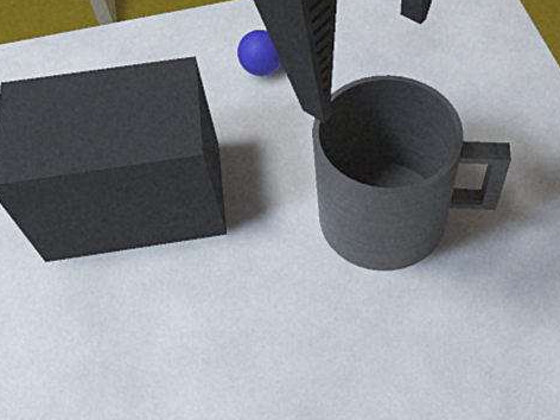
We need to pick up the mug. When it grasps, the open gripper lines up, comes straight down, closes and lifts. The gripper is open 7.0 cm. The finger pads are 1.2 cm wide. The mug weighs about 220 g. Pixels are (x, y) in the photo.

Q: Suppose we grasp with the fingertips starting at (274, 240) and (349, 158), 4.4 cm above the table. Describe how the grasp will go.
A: It's held firmly, and lifts cleanly.
